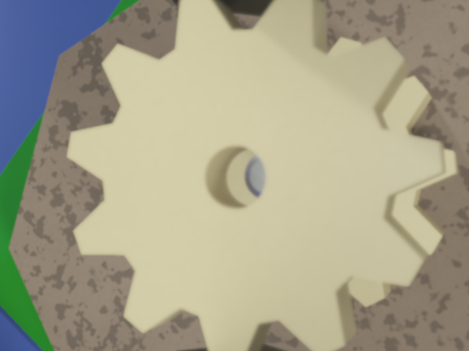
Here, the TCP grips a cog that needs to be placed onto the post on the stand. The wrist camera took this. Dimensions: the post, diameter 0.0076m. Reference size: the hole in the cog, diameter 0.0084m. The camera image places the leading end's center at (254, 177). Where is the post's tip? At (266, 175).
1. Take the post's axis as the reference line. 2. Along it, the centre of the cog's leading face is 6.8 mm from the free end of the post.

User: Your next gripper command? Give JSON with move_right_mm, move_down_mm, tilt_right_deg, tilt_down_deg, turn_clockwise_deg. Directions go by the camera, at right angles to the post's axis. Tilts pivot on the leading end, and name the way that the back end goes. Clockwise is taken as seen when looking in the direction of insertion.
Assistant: {"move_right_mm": 0.0, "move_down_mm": -0.3, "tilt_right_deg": 0, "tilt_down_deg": 0, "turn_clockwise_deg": 0}

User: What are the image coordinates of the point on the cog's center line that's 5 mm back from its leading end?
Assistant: (245, 177)

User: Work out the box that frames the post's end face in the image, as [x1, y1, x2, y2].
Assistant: [249, 157, 284, 193]

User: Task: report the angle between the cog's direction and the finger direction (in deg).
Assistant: 51

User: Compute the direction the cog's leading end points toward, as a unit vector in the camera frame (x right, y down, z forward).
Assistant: [0.42, -0.02, 0.91]

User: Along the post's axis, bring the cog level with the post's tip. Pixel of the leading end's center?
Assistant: (266, 177)

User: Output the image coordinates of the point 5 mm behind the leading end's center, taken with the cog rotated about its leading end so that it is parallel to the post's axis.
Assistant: (245, 177)

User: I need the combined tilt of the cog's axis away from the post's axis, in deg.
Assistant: 0
